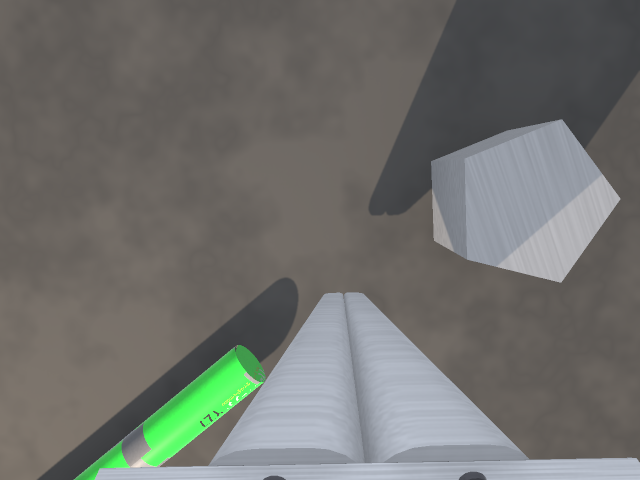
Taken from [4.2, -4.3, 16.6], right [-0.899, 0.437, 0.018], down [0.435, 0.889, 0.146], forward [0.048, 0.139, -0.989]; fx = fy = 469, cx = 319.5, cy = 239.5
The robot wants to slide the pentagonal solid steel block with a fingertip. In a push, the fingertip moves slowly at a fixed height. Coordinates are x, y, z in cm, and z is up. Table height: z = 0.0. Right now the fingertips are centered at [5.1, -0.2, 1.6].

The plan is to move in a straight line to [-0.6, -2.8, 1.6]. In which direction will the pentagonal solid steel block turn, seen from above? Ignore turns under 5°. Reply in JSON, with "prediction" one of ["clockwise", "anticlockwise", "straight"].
{"prediction": "clockwise"}
